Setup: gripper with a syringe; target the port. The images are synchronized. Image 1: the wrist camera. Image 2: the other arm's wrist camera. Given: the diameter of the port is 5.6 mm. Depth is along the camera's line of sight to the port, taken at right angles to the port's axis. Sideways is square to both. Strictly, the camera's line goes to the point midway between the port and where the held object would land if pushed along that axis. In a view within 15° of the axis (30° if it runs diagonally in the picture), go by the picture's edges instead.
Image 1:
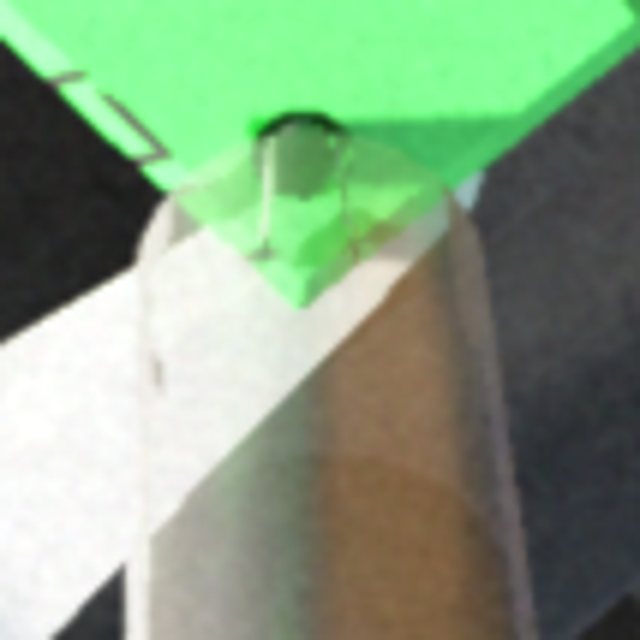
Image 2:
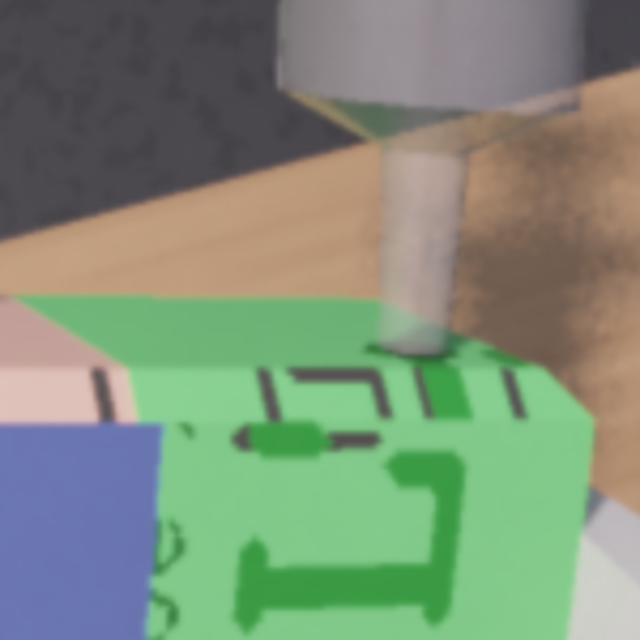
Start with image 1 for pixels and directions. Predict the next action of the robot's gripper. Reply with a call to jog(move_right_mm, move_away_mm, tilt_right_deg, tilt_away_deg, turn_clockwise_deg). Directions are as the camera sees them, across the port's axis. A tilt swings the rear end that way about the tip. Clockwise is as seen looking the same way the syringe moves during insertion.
jog(0.0, 0.0, 0, 0, 0)
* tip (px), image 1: (303, 155)
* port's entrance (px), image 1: (303, 154)
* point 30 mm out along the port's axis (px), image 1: (320, 450)
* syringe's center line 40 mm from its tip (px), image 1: (327, 572)
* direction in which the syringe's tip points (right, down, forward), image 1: [0.01, -0.47, 0.88]
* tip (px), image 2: (412, 348)
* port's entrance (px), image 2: (412, 350)
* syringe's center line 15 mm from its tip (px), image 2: (429, 81)
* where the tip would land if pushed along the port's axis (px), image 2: (412, 350)
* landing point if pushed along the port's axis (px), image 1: (303, 154)
